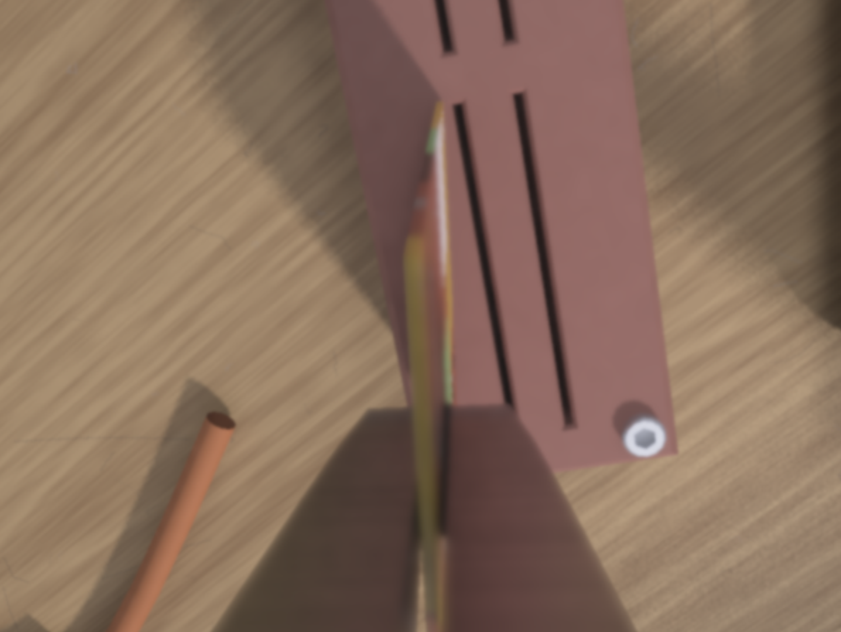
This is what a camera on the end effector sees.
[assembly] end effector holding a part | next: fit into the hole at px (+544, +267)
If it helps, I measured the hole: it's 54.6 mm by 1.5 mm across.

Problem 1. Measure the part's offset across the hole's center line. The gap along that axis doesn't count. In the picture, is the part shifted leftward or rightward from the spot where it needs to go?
It's shifted leftward.

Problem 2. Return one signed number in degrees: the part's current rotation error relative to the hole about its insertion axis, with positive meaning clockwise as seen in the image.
7

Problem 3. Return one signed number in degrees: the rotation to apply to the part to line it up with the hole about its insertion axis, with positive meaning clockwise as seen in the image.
-7

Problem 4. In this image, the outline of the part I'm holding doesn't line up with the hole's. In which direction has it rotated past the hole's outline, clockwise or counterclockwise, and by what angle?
Clockwise, 7°.
